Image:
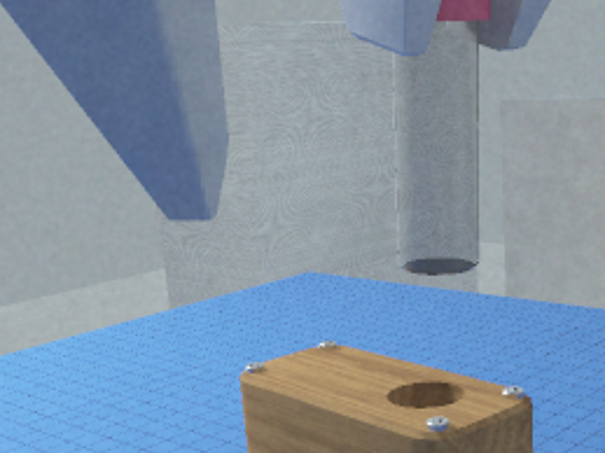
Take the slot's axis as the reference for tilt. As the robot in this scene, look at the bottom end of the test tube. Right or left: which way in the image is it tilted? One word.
left
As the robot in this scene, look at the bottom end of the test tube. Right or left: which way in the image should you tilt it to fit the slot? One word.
right
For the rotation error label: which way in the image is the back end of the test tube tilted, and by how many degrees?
Right, 2°
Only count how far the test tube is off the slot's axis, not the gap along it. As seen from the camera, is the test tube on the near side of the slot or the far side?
near
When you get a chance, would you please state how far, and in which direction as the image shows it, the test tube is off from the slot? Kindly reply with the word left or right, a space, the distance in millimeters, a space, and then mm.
right 4.4 mm
